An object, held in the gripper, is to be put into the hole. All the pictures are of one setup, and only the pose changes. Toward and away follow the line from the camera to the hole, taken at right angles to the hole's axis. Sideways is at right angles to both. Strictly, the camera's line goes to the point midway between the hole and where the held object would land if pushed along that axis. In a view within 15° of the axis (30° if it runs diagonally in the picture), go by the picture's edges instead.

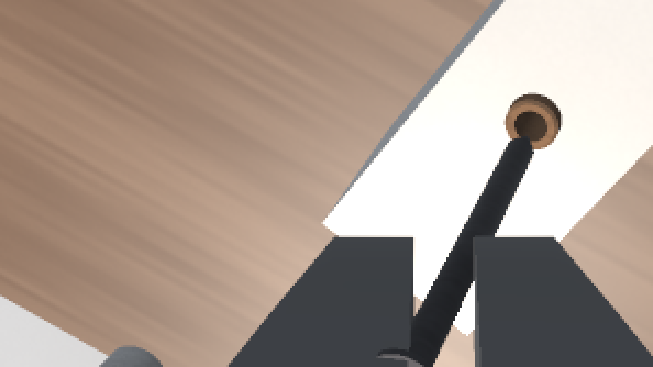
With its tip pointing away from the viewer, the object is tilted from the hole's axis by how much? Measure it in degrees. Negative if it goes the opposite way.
+7
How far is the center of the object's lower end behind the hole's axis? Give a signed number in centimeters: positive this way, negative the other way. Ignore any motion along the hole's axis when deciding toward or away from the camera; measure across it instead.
+0.1
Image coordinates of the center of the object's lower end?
(526, 137)
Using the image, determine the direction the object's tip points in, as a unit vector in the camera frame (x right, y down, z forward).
[0.22, -0.34, 0.91]
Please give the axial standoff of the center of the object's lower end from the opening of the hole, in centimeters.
0.0

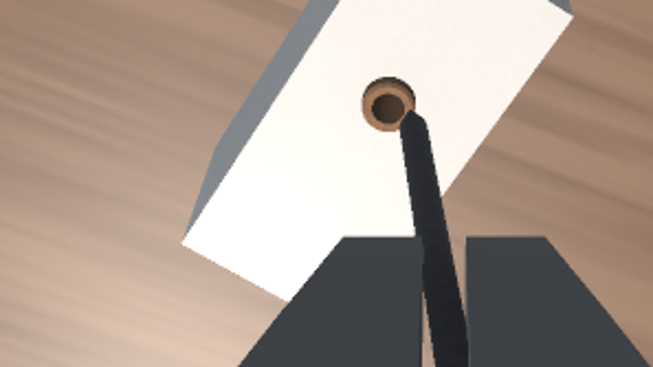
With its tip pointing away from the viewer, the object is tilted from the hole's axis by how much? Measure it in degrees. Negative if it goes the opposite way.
+1
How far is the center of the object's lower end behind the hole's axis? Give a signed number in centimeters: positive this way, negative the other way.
-0.1
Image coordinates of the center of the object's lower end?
(410, 111)
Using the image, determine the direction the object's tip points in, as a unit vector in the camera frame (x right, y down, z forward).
[-0.09, -0.43, 0.90]
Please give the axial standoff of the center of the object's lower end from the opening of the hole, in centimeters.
0.3

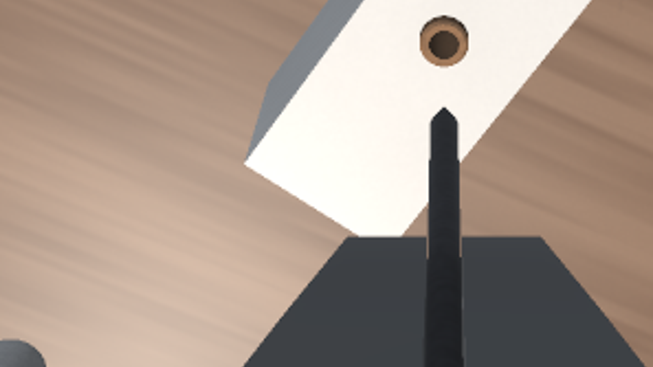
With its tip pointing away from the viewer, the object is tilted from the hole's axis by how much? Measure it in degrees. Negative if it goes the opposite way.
0
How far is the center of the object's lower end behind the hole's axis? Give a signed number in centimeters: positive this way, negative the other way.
0.0
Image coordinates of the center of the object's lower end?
(444, 108)
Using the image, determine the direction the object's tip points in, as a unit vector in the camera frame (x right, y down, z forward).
[0.00, -0.44, 0.90]
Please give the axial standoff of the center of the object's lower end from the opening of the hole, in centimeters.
2.1

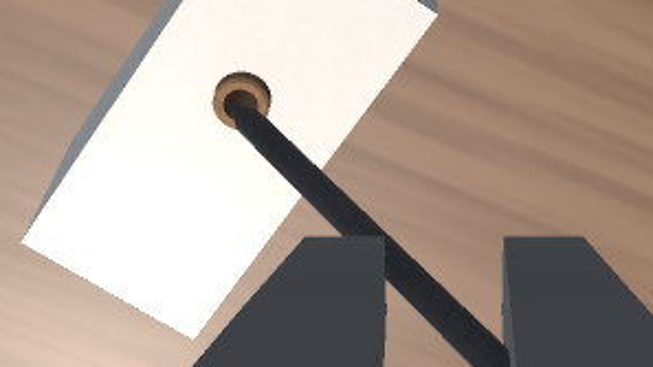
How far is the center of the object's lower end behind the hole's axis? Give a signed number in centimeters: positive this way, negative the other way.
0.0
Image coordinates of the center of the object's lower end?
(231, 103)
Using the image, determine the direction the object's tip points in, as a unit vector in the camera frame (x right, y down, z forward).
[-0.52, -0.44, 0.73]
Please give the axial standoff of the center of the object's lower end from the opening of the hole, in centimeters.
0.0
